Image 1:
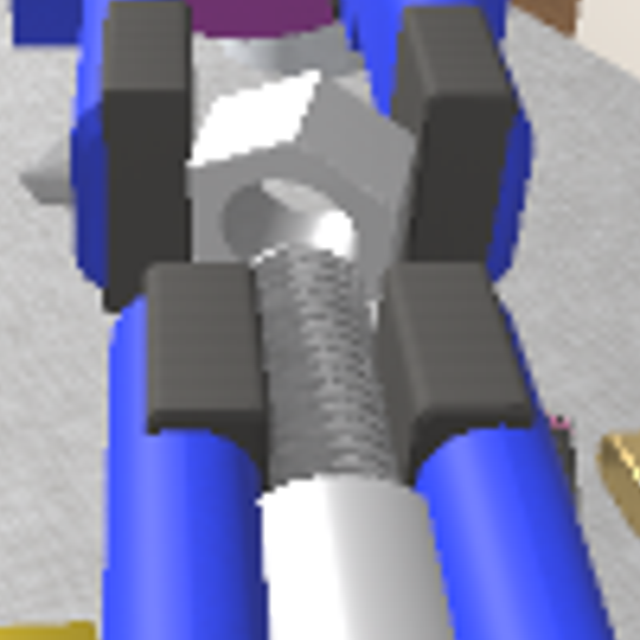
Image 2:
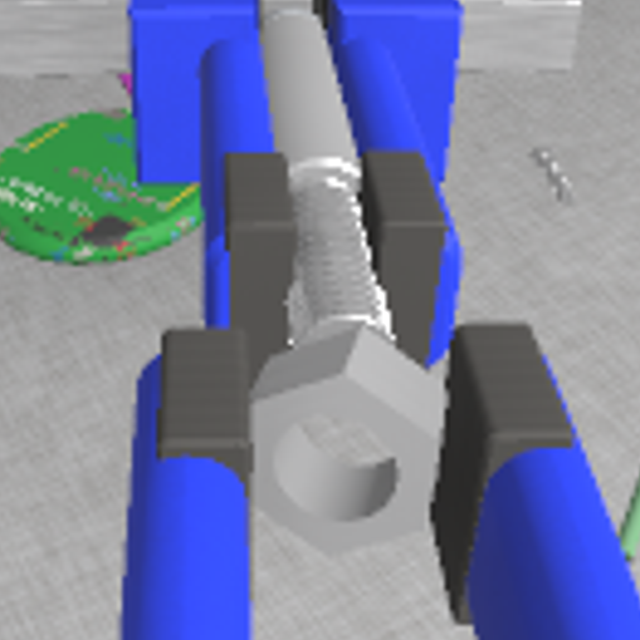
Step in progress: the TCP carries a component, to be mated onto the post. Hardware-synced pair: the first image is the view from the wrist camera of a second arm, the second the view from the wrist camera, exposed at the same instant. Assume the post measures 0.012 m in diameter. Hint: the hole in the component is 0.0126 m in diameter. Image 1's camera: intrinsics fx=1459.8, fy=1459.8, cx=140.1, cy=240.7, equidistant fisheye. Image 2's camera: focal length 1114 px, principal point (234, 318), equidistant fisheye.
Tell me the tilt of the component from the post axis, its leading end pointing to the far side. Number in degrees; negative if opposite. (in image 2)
14

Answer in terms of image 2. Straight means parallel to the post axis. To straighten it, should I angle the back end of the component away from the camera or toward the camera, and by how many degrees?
Away from the camera, 14 degrees

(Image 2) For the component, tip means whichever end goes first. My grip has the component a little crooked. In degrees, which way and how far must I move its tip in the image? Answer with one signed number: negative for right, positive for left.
16°

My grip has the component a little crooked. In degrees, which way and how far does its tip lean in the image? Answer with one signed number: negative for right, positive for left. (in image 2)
-16°
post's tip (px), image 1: (296, 299)
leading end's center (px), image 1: (287, 234)
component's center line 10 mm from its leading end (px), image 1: (313, 166)
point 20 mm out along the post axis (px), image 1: (278, 176)
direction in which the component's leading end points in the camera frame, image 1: [-0.32, 0.66, -0.68]
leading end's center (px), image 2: (354, 416)
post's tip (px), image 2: (345, 356)
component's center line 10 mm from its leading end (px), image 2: (335, 468)
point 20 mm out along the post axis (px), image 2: (367, 485)
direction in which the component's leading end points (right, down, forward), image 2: [0.28, -0.45, 0.85]
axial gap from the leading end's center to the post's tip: 10 mm
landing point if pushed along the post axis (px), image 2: (344, 356)
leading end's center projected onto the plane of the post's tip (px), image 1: (297, 299)
